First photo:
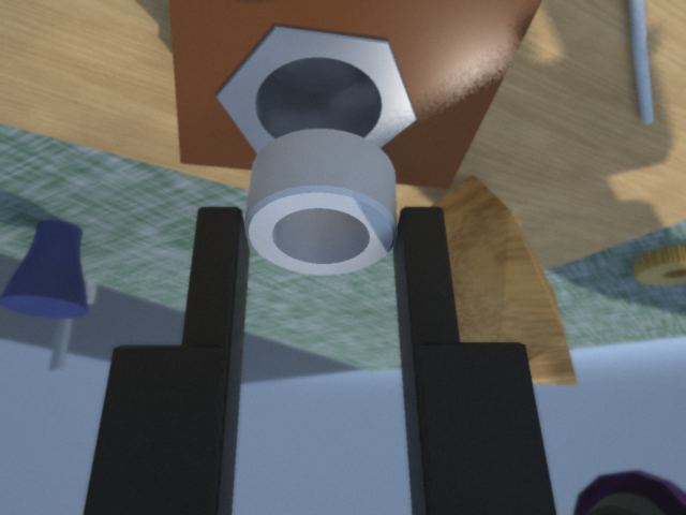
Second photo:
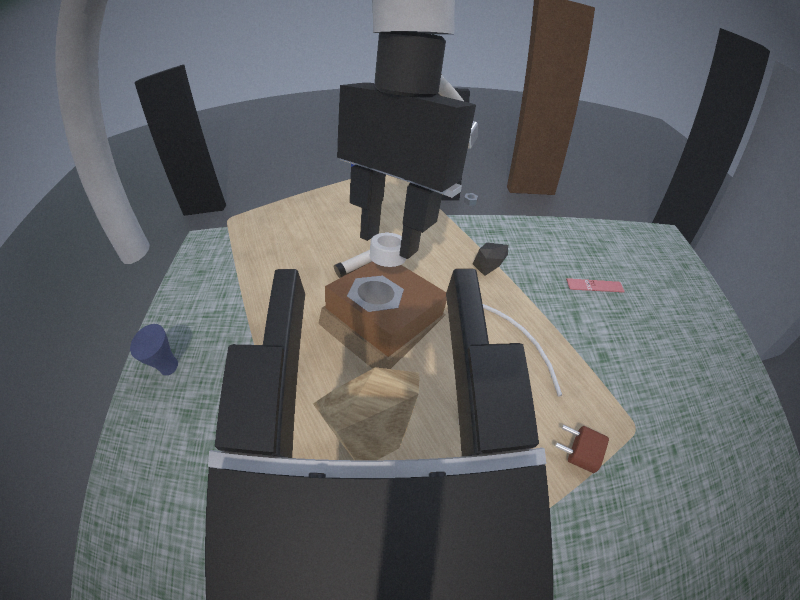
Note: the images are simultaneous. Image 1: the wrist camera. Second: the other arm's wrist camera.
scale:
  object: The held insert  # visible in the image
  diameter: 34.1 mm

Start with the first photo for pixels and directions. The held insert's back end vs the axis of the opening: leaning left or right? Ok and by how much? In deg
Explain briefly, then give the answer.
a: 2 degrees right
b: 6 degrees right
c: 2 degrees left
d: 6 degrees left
Leading end at (323, 180)
10 mm back along its center line: (322, 214)
If it were straight, that would be at (323, 214)
The difference has a component of 1.7 px left
At about 4.38 px/mm, that's 1.7 / 4.38 = 0.4 mm
Its back end leans asin(0.4 / 10) = 2° that way, so its leading end points right
Final answer: c
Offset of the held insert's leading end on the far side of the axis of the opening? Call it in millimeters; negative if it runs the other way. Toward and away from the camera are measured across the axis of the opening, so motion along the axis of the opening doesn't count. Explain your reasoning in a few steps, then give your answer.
The first photo: leading end at (323, 180), opening at (318, 108)
The second photo: leading end at (387, 256), opening at (376, 292)
Let g be the gap along the axis, d the offset away from the first photo's camera, and s the offset to the right in the first photo
s ≈ 1.1 mm
In the first photo it looks 16.5 mm out along the axis: 0.69 g + 0.72 d = 16.5
In the second photo it looks 34.3 mm out along the axis: 0.78 g - 0.54 d - 0.33 s = 34.3
Solving: g = 36.3 mm, d = -11.8 mm
Final answer: -11.8
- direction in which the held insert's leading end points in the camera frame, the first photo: [0.02, -0.84, 0.54]
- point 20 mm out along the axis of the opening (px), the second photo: (377, 275)
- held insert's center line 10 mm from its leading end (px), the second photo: (388, 247)
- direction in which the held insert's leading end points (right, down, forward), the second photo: [-0.08, 0.78, 0.63]
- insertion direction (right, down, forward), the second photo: [-0.11, 0.76, 0.64]
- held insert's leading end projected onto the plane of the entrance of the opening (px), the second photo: (383, 286)
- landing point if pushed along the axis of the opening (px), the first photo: (322, 75)
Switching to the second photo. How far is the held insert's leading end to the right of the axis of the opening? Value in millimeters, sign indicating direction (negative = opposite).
7.0
